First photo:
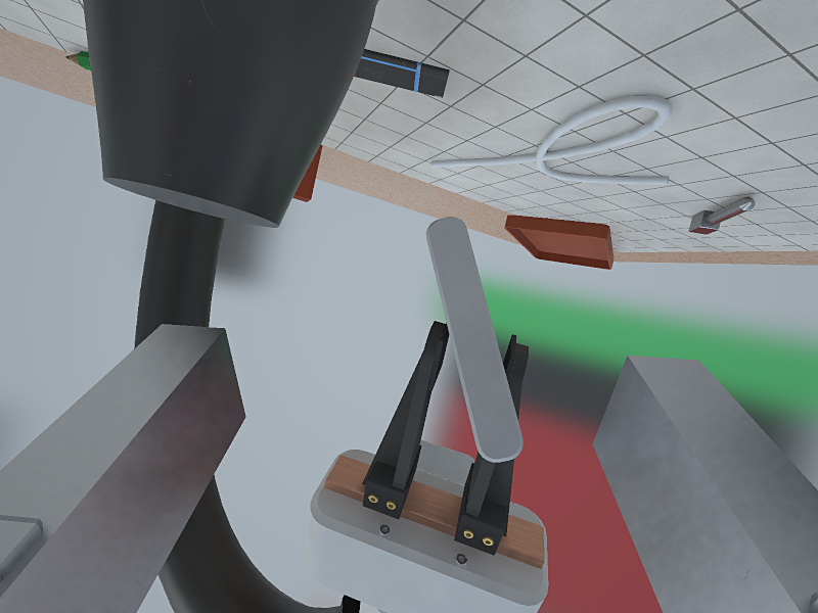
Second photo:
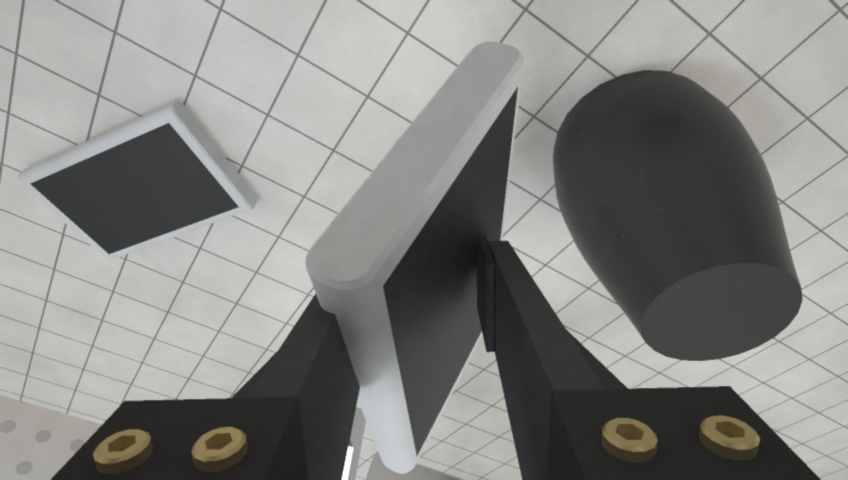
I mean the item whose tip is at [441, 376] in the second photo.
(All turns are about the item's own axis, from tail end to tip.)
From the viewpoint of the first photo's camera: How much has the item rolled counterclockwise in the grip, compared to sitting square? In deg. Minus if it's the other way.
29
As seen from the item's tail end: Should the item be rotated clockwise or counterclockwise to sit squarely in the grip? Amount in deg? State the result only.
counterclockwise, 29°
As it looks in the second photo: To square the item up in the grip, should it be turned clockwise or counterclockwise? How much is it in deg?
counterclockwise, 29°
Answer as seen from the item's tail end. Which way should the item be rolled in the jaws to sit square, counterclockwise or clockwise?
counterclockwise
